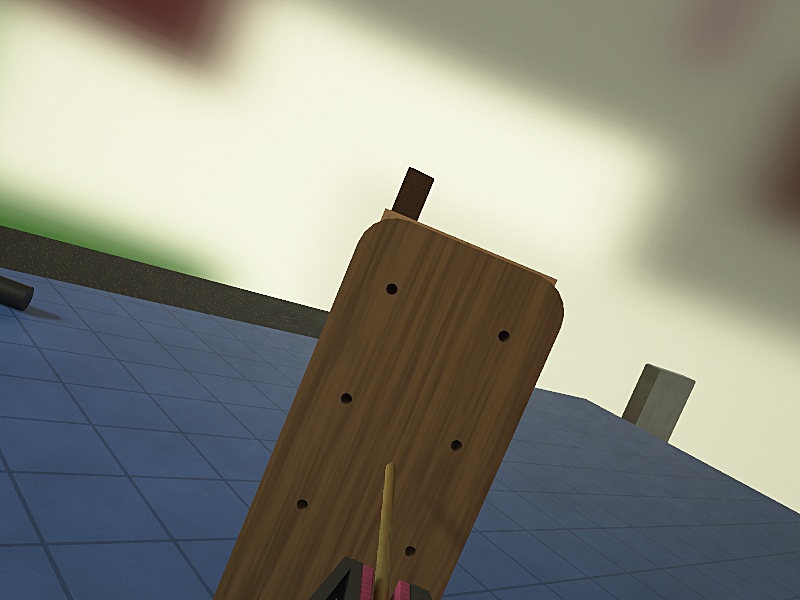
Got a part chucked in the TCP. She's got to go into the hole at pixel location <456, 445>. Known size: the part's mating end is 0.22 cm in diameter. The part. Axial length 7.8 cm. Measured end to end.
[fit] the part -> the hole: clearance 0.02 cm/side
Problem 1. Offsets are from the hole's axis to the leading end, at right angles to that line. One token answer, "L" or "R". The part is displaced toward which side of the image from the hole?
L

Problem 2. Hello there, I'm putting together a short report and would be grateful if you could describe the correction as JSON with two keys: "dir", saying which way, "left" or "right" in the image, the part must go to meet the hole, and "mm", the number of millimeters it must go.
{"dir": "right", "mm": 14}

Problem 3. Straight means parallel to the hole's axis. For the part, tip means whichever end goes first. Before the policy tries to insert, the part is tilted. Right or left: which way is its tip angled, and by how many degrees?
Left, 3 degrees

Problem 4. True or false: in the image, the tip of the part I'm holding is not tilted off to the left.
False

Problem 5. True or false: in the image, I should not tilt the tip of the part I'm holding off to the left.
True

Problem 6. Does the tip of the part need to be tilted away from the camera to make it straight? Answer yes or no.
yes

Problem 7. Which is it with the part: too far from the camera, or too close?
Too far from the camera, 4 mm.

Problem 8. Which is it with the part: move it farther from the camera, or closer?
Move it closer to the camera, 4 mm.
